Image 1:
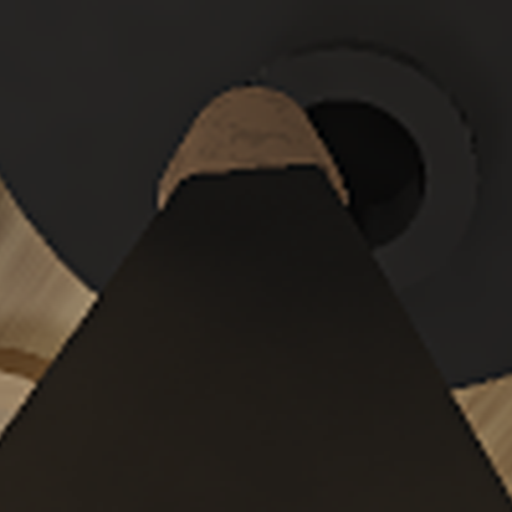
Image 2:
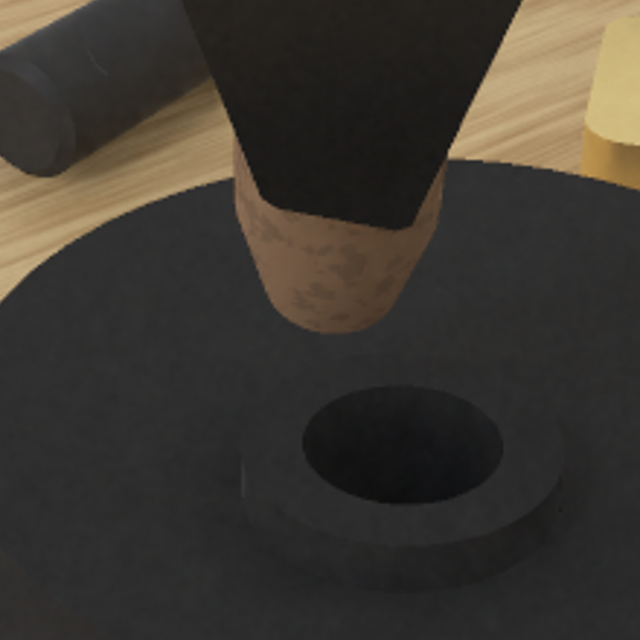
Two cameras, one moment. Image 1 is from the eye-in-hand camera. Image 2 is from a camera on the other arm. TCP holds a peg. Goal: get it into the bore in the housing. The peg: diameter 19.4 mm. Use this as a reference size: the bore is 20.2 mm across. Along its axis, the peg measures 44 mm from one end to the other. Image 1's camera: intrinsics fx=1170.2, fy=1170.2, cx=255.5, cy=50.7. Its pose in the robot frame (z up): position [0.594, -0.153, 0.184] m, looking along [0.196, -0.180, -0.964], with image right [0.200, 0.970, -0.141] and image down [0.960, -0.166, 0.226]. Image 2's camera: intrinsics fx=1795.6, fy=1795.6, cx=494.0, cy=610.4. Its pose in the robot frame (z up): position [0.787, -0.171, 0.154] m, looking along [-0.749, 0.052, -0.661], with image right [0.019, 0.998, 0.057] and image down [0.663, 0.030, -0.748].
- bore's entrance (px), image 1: [343, 177]
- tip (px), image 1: [252, 137]
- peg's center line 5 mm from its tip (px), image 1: [252, 163]
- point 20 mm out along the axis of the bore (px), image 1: [331, 239]
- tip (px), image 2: [331, 280]
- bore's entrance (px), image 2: [403, 442]
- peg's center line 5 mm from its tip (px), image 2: [334, 247]
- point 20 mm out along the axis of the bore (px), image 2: [408, 268]
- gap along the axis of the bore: 12 mm
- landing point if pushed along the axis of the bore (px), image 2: [331, 382]
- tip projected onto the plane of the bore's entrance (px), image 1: [267, 108]
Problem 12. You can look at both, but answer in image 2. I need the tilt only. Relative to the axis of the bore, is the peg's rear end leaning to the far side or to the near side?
near side
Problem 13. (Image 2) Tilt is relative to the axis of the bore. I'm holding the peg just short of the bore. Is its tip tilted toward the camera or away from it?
Away from the camera.
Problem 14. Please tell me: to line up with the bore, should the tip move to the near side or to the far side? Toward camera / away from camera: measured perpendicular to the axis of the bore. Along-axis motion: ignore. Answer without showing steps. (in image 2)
near side
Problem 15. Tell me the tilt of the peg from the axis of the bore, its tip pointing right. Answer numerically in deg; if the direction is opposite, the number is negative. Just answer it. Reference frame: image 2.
-3
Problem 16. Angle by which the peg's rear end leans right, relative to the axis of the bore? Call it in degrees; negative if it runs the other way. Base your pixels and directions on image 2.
3
